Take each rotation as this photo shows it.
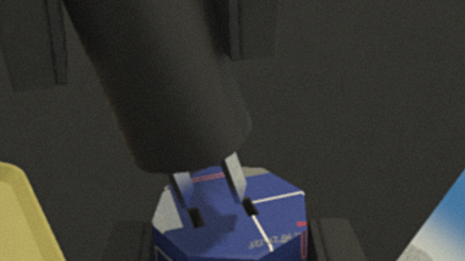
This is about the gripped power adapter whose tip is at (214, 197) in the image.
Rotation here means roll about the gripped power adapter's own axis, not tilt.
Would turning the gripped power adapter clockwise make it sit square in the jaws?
no

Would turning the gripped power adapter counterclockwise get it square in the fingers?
yes
